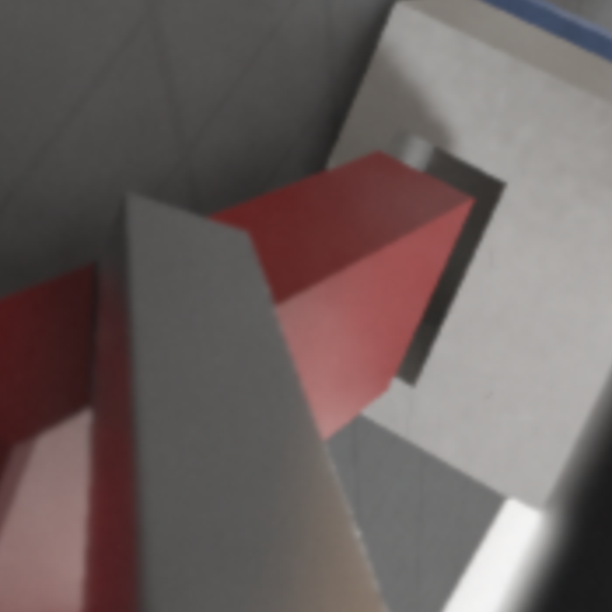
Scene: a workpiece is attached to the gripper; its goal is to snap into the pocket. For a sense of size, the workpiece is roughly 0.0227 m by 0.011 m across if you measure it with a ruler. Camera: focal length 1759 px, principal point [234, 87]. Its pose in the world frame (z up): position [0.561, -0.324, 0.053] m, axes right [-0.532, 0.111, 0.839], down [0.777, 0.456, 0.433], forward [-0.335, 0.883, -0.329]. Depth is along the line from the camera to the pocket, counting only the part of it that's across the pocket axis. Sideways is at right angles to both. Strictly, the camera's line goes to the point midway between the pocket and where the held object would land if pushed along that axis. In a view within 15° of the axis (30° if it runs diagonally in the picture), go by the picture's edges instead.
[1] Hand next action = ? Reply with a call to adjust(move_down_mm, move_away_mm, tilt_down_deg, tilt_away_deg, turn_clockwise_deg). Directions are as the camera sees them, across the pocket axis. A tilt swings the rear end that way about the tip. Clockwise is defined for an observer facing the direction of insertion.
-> adjust(0.0, 0.0, 0, 0, 0)
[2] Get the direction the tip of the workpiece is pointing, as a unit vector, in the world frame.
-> [-0.60, 0.80, 0.00]
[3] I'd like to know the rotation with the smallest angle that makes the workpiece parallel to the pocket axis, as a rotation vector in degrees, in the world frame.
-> [0, 0, 0]
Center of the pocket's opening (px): [405, 258]
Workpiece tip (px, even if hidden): [386, 269]
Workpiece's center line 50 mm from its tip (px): [175, 392]
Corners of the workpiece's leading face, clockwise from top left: [385, 159], [466, 200], [386, 378], [309, 335]
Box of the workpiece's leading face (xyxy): [309, 159, 466, 378]
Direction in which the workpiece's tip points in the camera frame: [0.41, -0.10, 0.91]
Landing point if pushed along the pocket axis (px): [405, 258]
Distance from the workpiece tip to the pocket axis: 0.0 cm
